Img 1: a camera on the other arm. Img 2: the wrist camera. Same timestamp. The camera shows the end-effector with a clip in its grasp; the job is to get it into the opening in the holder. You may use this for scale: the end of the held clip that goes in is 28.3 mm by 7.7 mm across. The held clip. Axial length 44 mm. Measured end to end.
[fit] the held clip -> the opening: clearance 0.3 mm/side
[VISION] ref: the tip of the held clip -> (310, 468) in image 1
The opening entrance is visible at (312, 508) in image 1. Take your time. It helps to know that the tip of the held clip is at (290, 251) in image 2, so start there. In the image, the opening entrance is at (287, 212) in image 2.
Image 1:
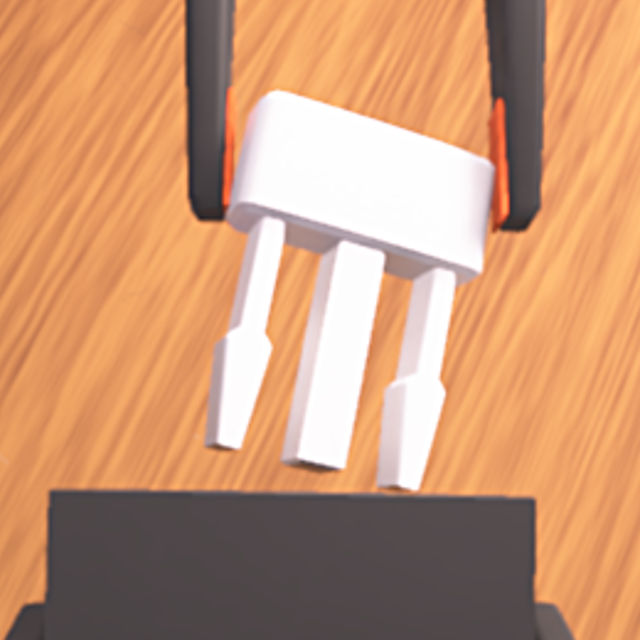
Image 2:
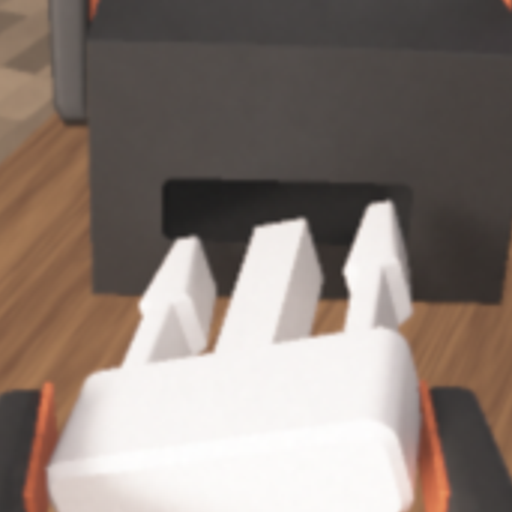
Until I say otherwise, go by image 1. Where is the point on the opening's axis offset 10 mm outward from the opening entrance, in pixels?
(313, 424)
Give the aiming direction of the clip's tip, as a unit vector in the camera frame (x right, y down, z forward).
[-0.19, 0.98, -0.05]
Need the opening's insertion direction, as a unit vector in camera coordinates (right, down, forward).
[-0.02, 1.00, -0.05]
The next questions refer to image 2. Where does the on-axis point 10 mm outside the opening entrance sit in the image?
(290, 255)
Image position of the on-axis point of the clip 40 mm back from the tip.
(228, 470)
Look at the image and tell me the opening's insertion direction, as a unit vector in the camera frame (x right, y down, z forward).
[-0.01, -0.55, 0.84]
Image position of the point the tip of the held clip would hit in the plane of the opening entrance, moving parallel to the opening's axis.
(288, 230)
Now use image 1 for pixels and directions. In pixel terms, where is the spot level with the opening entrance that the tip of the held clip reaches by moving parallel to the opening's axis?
(309, 509)
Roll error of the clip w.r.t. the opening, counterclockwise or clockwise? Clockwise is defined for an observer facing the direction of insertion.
Counterclockwise
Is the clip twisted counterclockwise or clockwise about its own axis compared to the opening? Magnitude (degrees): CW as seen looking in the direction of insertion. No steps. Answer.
Counterclockwise, 18°
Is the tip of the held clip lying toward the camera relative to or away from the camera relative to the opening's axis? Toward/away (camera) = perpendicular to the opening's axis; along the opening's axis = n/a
Away
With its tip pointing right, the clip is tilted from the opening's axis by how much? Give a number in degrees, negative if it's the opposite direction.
-10
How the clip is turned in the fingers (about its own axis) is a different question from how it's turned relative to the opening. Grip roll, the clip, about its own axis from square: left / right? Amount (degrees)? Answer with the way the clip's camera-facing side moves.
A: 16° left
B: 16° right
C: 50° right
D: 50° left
B
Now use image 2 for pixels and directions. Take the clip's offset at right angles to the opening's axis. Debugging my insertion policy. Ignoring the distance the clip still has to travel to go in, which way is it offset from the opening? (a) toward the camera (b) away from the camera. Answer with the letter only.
b
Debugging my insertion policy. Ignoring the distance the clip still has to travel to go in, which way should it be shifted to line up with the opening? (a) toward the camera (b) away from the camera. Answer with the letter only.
a
